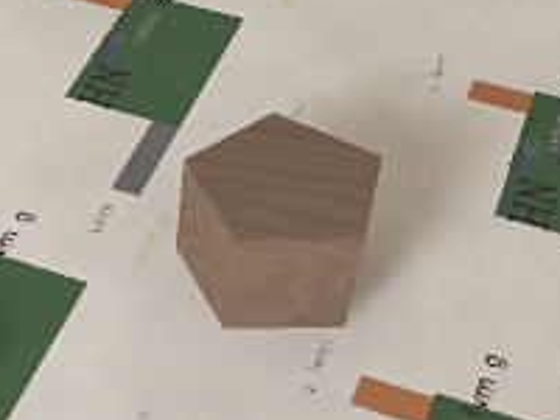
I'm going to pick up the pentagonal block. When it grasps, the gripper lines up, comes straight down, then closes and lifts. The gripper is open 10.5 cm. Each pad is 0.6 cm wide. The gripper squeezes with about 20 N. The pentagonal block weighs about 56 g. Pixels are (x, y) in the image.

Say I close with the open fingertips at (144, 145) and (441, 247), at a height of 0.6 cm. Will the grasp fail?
Yes
